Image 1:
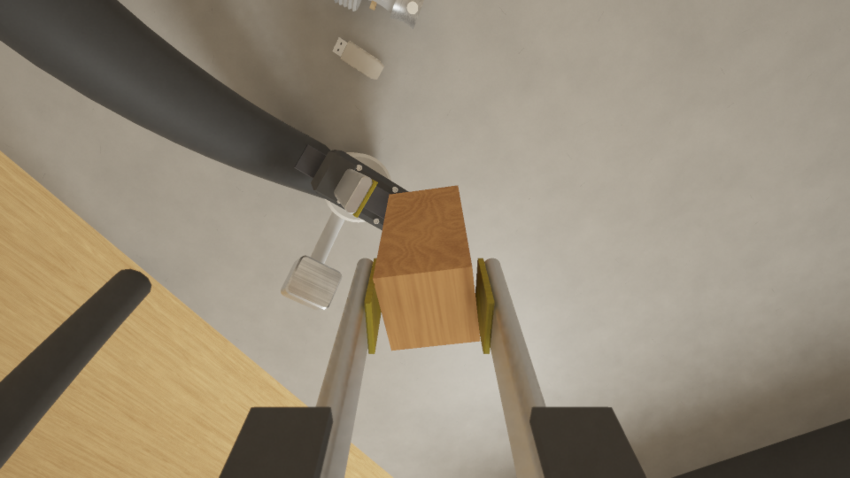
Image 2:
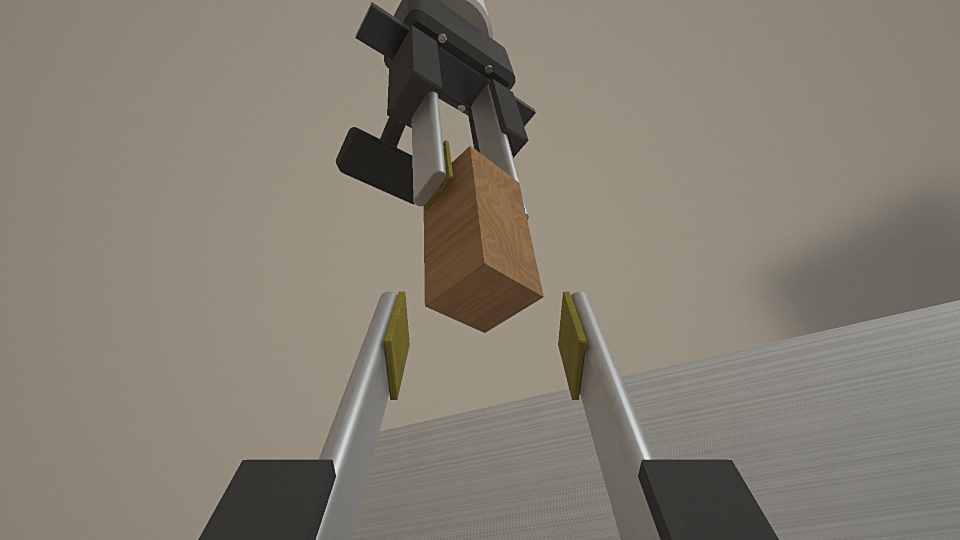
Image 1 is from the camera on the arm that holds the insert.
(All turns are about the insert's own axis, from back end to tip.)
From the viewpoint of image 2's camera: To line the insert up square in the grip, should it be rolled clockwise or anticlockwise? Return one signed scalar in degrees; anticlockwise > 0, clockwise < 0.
8

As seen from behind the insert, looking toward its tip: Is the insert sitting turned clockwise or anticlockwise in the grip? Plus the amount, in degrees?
8 degrees anticlockwise

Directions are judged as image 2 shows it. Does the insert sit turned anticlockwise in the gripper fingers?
no
